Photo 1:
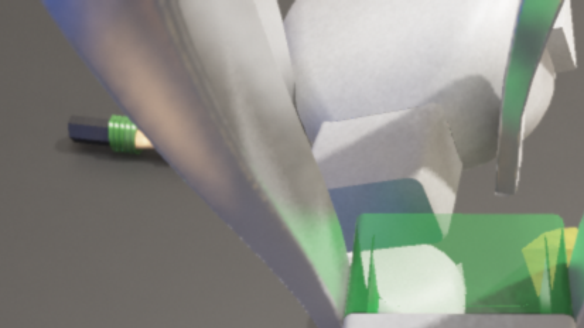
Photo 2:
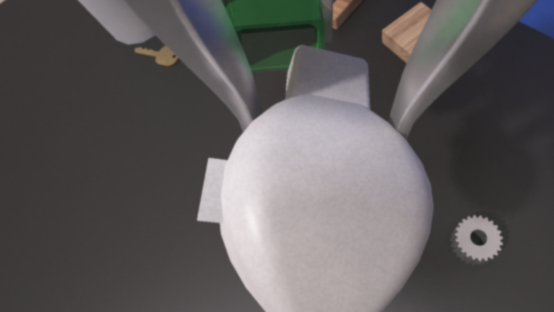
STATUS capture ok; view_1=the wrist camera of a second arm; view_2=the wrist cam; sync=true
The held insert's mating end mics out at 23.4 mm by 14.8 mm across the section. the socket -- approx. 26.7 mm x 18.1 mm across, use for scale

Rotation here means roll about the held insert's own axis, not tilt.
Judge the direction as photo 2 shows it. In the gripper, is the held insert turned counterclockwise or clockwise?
Clockwise

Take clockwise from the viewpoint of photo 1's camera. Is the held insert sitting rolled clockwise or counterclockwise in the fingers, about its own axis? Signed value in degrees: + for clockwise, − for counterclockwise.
-17

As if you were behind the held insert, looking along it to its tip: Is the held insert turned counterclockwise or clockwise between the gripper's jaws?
Clockwise

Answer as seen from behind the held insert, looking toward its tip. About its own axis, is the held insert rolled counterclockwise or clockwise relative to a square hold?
Clockwise
